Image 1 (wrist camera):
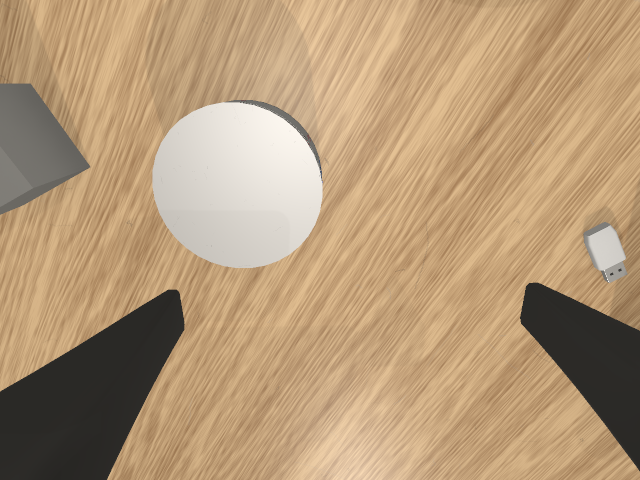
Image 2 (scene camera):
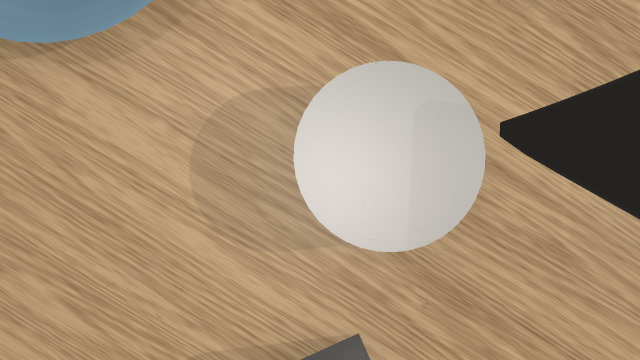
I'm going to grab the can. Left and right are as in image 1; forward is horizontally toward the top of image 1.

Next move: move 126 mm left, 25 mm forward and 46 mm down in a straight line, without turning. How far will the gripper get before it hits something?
All the way
